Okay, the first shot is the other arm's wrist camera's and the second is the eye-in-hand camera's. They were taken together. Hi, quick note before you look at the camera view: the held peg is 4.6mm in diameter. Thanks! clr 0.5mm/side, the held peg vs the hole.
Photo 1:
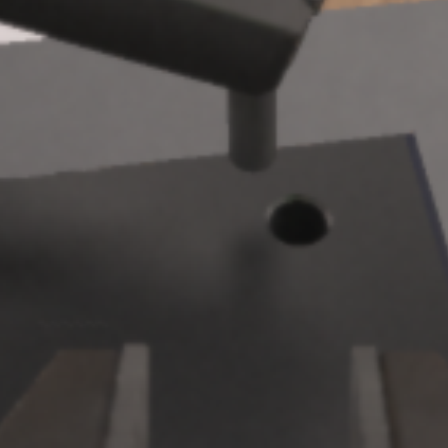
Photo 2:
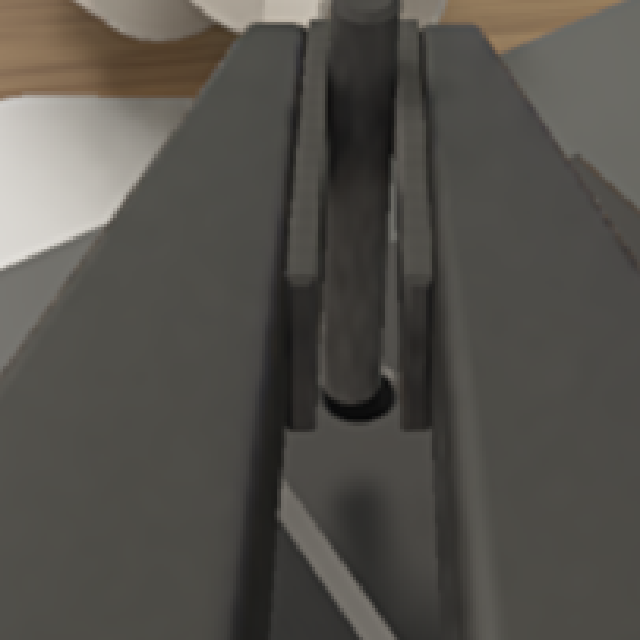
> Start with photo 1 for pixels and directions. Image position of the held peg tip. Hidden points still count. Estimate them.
[253, 156]
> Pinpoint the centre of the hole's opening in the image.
[298, 220]
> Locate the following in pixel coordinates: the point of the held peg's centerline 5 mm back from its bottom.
[252, 124]
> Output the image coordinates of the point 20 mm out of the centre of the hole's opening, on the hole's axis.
[307, 80]
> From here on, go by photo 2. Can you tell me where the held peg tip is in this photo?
[350, 383]
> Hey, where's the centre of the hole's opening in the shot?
[360, 391]
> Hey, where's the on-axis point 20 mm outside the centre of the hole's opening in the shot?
[350, 207]
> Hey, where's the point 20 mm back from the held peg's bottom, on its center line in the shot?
[358, 188]
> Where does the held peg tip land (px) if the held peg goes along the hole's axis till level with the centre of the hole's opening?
[354, 443]
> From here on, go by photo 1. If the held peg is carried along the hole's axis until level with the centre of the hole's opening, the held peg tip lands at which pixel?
[251, 201]
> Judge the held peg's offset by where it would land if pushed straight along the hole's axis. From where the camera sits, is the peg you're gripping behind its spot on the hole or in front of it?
Behind
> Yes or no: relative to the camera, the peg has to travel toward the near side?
Yes
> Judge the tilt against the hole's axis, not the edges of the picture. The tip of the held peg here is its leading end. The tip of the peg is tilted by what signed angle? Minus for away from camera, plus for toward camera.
-4°
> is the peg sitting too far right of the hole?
no
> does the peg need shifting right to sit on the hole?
yes
